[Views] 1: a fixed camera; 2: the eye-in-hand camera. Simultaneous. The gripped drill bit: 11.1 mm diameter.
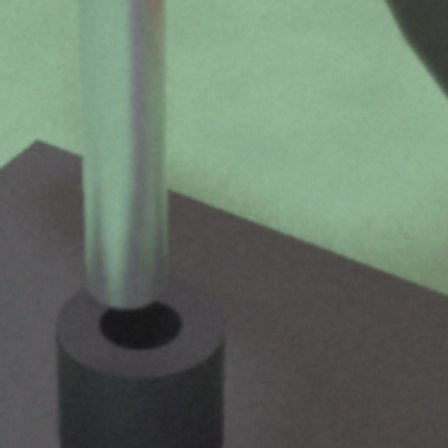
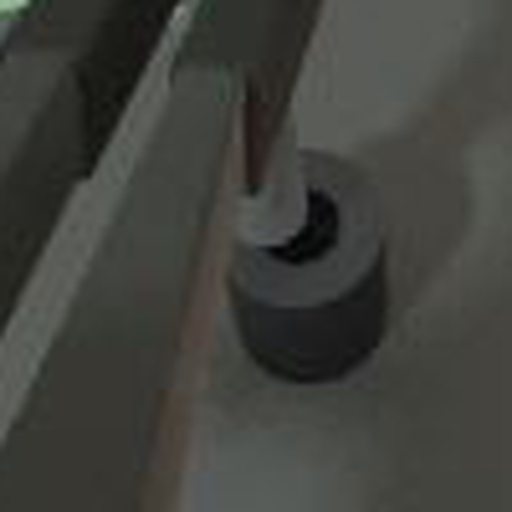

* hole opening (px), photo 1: (140, 324)
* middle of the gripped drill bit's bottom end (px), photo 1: (127, 289)
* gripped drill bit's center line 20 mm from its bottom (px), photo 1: (124, 171)
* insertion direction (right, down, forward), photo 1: [-0.02, 0.77, 0.64]
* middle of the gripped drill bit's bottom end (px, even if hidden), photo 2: (268, 211)
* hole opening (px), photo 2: (299, 225)
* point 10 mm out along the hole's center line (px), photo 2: (294, 196)
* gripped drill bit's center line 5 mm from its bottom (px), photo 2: (264, 196)
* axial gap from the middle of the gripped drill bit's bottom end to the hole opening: 9 mm
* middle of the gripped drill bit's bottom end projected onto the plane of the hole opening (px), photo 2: (273, 237)
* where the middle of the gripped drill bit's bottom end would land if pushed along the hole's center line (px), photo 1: (127, 340)
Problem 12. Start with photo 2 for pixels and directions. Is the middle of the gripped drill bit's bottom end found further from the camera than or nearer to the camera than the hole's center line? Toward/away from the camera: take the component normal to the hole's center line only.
nearer
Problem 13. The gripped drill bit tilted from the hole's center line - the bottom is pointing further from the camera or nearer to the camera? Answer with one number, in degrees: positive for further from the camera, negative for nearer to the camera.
0
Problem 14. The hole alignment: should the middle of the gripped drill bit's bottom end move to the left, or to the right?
right
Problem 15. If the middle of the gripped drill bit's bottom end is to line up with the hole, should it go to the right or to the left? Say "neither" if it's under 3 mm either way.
right
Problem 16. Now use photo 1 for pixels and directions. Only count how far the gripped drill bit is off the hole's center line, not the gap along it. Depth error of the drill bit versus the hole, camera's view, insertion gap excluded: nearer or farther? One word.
nearer
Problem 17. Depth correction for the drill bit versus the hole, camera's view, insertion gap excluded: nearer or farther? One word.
farther
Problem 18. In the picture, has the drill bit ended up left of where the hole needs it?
Yes
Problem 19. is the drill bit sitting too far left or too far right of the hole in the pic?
too far left
